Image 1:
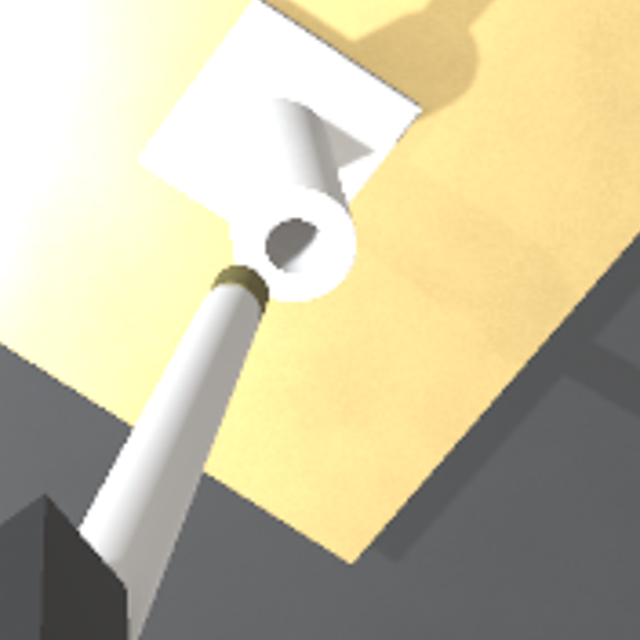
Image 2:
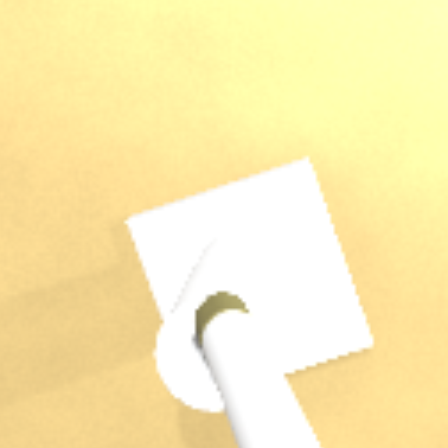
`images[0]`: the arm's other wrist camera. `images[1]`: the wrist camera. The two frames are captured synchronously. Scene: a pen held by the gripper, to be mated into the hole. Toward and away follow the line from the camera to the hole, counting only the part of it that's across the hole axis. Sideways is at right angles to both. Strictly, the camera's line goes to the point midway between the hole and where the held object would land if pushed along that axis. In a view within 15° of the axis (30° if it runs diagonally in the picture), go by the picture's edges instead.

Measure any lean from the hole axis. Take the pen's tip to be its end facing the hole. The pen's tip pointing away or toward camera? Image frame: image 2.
away
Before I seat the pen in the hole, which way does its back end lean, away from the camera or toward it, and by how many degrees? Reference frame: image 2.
Toward the camera, by 6.9 degrees.
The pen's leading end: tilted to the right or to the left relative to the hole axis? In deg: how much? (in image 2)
12.4 deg left
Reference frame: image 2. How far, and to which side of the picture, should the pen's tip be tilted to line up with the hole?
12.4° to the right
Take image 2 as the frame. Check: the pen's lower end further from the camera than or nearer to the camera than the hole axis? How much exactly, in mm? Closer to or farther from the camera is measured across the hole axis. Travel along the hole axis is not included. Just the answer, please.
8.0 mm nearer
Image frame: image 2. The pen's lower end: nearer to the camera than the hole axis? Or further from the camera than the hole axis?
nearer
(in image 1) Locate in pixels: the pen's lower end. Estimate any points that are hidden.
(241,290)
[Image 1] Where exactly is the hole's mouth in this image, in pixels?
(294,246)
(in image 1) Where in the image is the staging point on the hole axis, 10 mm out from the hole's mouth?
(301,279)
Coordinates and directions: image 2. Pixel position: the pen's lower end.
(221,317)
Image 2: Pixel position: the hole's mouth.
(214,355)
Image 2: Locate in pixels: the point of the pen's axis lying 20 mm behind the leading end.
(241,362)
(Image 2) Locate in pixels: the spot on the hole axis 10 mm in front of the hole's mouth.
(204,380)
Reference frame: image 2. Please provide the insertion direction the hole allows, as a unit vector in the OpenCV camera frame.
[0.00, -0.11, 0.99]
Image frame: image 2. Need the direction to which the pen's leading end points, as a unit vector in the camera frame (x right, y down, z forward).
[-0.24, -0.07, 0.97]
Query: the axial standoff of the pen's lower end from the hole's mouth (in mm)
7.1
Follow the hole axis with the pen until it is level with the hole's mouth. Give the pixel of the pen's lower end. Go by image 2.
(227,301)
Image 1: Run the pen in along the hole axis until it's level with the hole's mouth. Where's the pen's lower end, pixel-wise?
(239,266)
